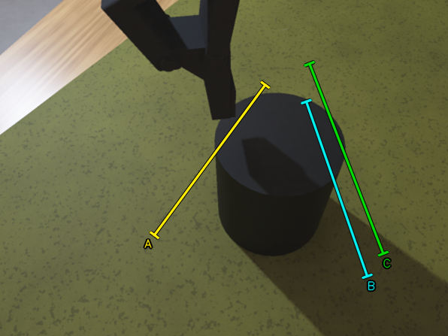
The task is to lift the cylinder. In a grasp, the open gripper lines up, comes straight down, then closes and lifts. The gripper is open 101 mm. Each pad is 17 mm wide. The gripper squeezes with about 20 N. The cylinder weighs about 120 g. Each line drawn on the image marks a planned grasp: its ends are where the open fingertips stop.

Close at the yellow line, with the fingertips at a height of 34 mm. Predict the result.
It slips out as the fingers close.
